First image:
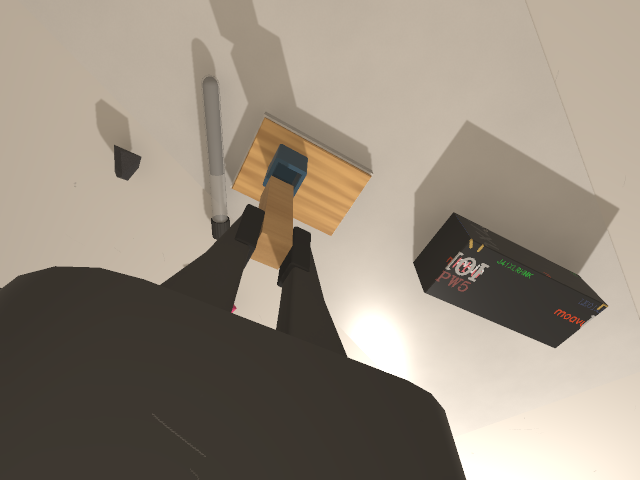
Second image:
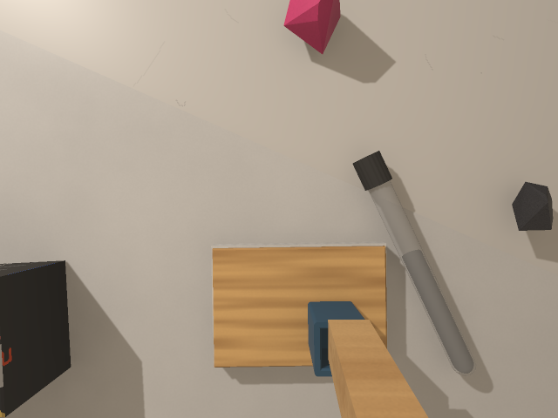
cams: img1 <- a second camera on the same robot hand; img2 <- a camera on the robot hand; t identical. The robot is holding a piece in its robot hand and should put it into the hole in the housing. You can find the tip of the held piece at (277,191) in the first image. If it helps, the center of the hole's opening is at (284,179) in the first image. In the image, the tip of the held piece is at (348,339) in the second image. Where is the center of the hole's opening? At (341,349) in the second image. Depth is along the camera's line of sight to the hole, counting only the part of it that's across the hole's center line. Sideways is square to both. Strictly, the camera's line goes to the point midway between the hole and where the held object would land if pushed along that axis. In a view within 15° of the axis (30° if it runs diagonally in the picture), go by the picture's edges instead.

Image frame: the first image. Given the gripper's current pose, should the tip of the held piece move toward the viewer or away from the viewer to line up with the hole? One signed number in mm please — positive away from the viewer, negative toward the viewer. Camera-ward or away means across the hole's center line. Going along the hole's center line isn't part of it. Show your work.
The first image: leading end at (277,191), hole at (284,179)
The second image: leading end at (348,339), hole at (341,349)
Let g be the gap along the axis, d the offset away from the first image's camera, and s the offset to the right in the first image
s ≈ -2.7 mm
In the first image it looks 7.2 mm out along the axis: 0.4 g + 0.92 d + 0.01 s = 7.2
In the second image it looks -1.9 mm out along the axis: 0.44 g - 0.89 d - 0.13 s = -1.9
Solving: g = 5.7 mm, d = 5.4 mm
Answer: -5.4
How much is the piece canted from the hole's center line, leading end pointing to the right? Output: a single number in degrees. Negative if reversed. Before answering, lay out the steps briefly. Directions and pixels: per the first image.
Leading end at (277,191)
50 mm back along its center line: (272,235)
If it were straight, that would be at (265,238)
The difference has a component of 5.4 px to the right
At about 2.29 px/mm, that's 5.4 / 2.29 = 2.4 mm
Its rear end leans asin(2.4 / 50) = 3° that way, so its leading end points to the left
Answer: -3
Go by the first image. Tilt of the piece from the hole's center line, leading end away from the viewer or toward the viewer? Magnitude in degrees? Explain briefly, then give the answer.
Leading end at (277,191)
50 mm back along its center line: (272,235)
If it were straight, that would be at (265,238)
The difference has a component of 4.4 px toward the viewer
At about 1.91 px/mm, that's 4.4 / 1.91 = 2.3 mm
Its rear end leans asin(2.3 / 50) = 3° that way, so its leading end points away from the viewer
Answer: 3 degrees away
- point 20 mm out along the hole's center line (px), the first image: (281,194)
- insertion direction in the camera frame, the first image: [0.00, -0.54, 0.84]
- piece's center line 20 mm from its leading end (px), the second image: (362,374)
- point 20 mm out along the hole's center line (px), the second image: (355,380)
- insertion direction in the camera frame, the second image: [0.00, 0.00, 1.00]
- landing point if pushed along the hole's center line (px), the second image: (344,332)
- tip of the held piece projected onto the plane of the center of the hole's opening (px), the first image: (278,186)
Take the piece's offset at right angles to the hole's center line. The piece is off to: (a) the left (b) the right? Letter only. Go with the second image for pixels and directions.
b
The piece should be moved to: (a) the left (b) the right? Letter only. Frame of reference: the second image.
a
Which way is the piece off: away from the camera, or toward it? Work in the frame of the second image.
toward
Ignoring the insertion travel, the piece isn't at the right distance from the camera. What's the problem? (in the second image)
It's too close to the camera.
